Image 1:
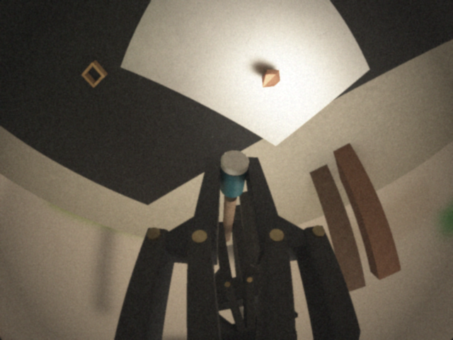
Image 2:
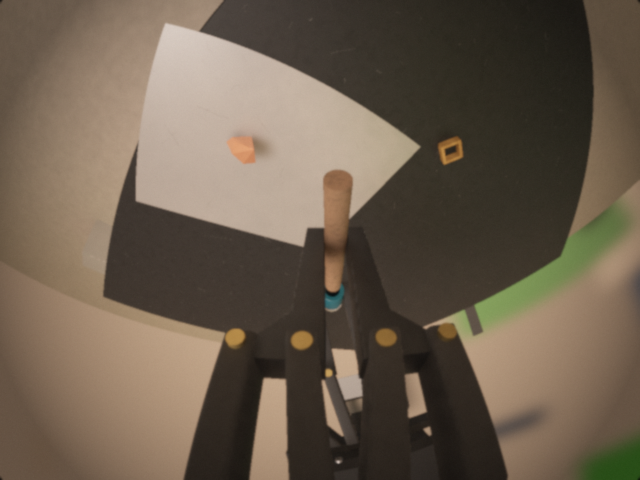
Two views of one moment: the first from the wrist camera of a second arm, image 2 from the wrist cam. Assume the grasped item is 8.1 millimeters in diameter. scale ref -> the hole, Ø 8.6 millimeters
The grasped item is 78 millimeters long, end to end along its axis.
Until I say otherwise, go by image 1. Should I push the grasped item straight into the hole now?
Yes. It's lined up and straight, so slide it straight in.
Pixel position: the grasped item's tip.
(230, 196)
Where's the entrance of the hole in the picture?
(231, 188)
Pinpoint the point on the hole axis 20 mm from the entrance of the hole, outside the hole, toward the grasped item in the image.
(229, 205)
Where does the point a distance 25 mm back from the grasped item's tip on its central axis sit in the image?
(228, 214)
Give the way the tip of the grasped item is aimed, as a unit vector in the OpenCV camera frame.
[0.04, -0.66, -0.75]
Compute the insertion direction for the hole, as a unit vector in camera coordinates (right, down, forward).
[0.05, -0.67, -0.75]
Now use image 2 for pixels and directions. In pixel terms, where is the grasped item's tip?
(333, 284)
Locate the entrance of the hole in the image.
(332, 289)
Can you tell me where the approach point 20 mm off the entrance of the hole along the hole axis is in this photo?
(333, 276)
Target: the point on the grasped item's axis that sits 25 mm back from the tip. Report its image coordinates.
(334, 264)
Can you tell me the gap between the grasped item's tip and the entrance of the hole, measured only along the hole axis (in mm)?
9
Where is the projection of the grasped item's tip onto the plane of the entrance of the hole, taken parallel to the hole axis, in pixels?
(332, 289)
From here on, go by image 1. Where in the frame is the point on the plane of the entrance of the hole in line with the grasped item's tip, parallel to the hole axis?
(231, 188)
